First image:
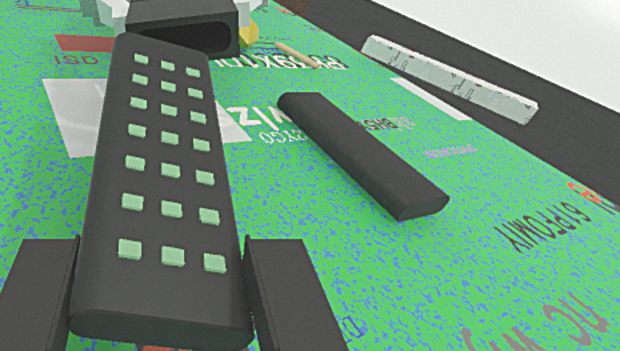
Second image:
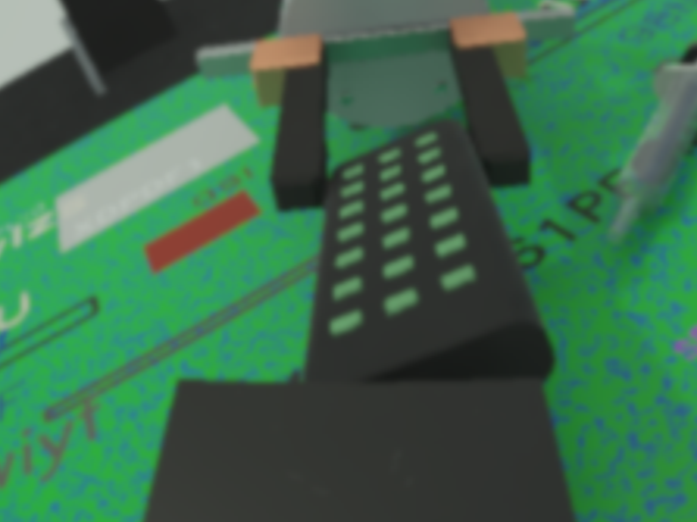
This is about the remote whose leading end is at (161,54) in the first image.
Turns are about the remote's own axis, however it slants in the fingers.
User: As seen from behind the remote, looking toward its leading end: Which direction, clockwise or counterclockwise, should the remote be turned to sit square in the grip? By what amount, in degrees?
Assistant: 18.1° counterclockwise

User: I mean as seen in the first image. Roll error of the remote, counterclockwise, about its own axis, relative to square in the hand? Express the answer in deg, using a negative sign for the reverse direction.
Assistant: -18.1

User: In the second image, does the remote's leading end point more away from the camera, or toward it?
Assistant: toward

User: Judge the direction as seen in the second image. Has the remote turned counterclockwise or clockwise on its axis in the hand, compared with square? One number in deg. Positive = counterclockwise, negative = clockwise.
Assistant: 18.1

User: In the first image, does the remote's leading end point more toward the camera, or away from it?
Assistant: away

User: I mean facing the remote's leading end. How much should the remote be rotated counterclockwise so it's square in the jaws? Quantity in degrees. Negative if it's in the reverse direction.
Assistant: -18.1
